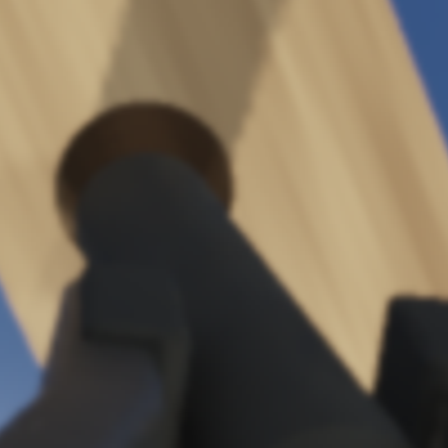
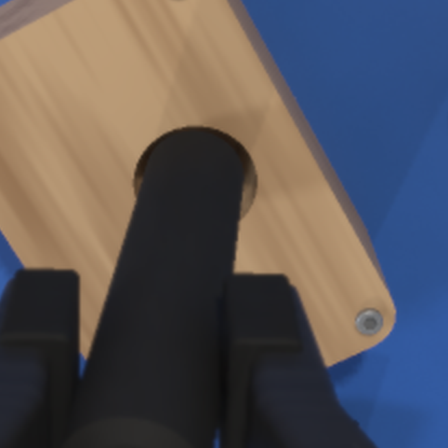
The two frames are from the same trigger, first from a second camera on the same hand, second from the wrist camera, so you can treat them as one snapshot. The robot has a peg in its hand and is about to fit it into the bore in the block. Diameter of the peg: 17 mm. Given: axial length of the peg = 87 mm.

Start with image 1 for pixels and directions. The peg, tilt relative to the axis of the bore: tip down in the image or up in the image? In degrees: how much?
up, 1°

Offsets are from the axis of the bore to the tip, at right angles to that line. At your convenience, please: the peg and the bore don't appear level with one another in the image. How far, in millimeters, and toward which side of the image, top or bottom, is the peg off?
Toward the bottom, 3.0 mm

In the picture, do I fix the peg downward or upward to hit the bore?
Fix it upward in the picture.

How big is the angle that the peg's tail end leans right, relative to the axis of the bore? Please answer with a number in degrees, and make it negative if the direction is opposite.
6

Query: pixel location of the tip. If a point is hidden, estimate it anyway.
(142, 218)

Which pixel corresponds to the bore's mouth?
(144, 190)

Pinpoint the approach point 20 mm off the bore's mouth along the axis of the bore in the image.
(154, 234)

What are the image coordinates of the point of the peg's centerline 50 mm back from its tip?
(228, 363)

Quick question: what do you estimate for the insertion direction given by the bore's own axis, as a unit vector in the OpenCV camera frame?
[-0.03, -0.27, 0.96]

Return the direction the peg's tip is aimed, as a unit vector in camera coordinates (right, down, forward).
[-0.14, -0.28, 0.95]

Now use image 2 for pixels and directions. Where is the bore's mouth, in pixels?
(195, 183)

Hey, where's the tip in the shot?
(195, 171)

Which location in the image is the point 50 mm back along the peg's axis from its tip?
(165, 317)

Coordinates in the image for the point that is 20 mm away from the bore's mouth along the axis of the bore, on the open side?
(198, 234)

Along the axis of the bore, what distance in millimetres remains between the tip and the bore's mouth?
1.7 mm

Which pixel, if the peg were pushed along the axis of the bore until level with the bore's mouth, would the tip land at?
(195, 167)

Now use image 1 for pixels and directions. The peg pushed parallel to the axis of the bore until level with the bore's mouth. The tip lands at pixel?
(141, 214)
